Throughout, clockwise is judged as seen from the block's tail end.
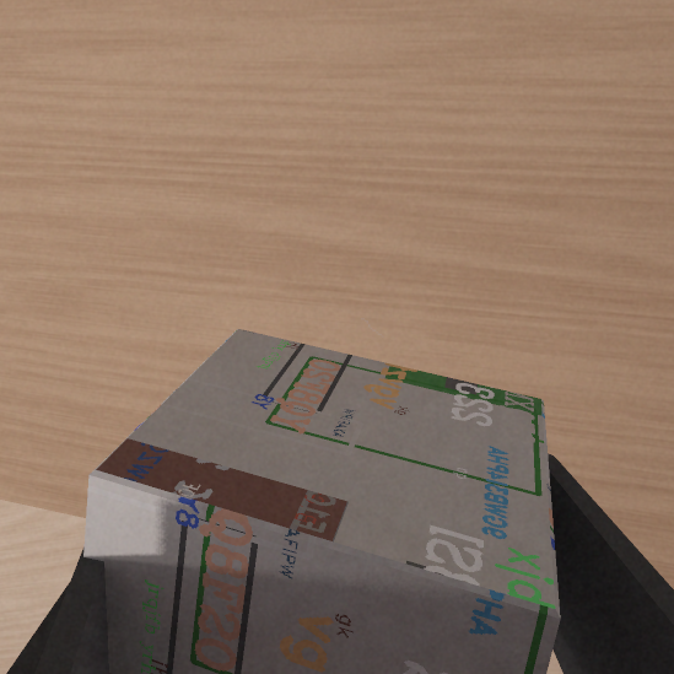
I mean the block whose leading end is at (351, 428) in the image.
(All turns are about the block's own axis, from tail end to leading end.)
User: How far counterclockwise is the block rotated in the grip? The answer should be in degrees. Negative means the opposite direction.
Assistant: 18.8
